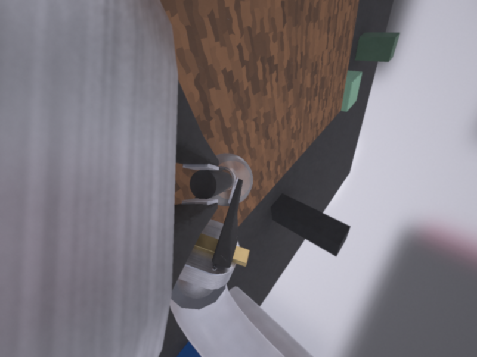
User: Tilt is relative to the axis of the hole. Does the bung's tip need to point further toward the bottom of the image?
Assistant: Yes
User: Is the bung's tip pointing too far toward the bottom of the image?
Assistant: No
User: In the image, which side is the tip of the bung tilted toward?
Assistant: Right
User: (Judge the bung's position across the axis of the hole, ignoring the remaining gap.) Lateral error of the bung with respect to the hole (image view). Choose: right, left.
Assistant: Right
